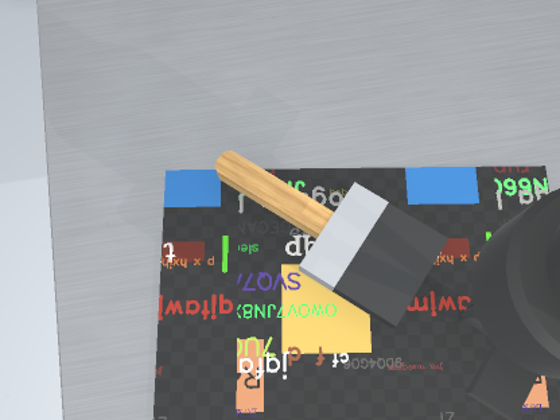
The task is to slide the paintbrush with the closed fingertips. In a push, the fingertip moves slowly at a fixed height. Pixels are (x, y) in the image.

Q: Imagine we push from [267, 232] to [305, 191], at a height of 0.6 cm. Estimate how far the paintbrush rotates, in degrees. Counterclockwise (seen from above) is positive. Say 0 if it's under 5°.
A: -23
